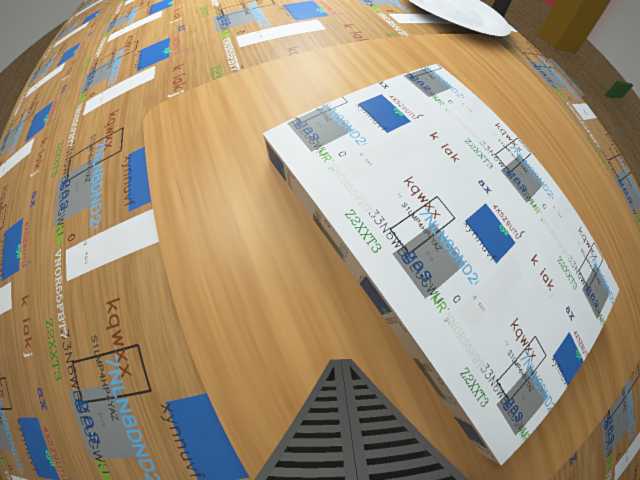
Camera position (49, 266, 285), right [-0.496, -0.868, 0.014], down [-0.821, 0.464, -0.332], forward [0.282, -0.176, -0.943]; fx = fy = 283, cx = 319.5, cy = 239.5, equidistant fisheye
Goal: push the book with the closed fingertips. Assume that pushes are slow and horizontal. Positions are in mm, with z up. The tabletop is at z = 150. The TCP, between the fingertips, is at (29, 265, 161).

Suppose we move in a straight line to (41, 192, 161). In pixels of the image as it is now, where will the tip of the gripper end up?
(454, 268)

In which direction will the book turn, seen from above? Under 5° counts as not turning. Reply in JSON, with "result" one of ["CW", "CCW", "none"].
{"result": "none"}

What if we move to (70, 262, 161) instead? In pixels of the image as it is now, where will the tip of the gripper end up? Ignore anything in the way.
(299, 289)

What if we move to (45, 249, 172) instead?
(357, 321)
